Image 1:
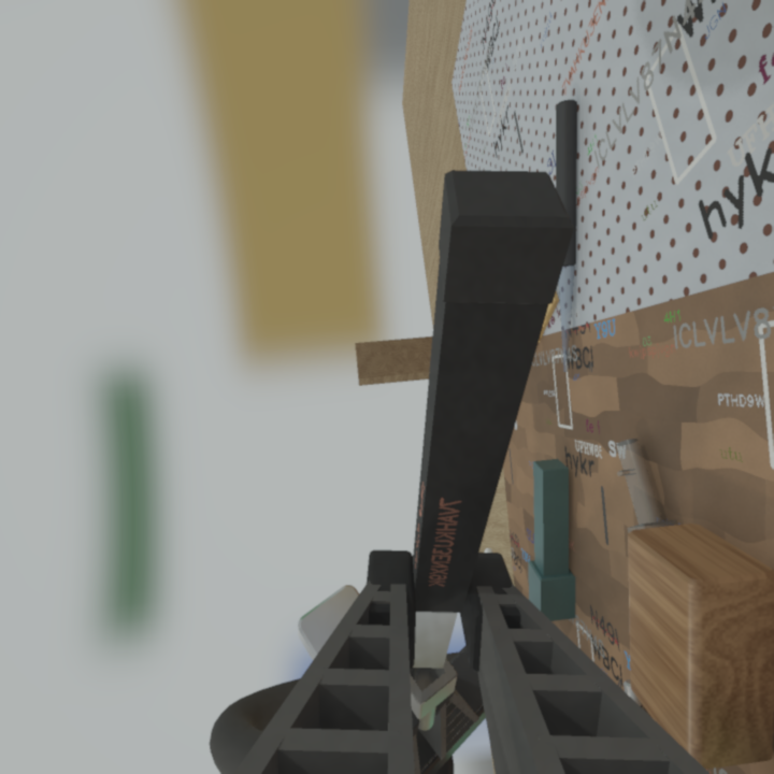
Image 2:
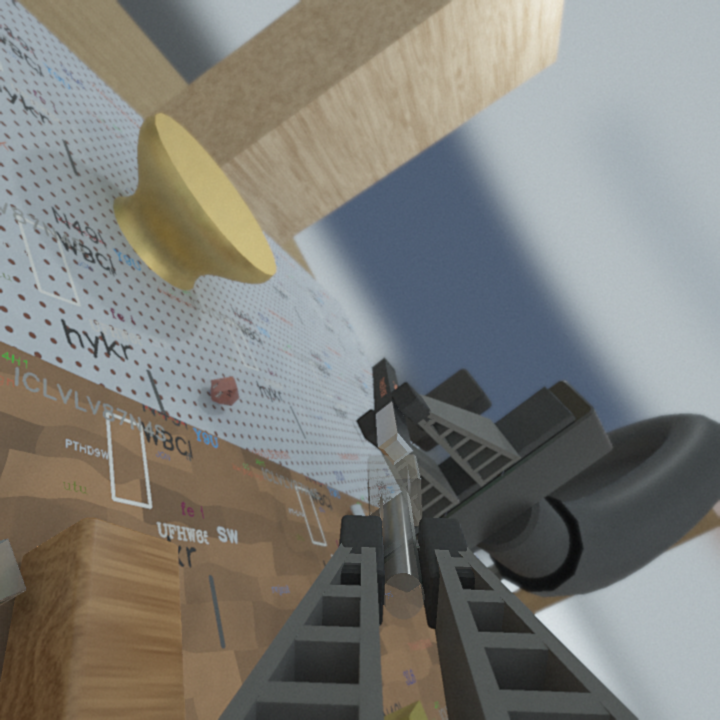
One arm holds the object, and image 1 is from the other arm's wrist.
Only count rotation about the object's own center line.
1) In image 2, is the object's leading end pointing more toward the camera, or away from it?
away
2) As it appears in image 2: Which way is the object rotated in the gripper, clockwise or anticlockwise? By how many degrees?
5° anticlockwise
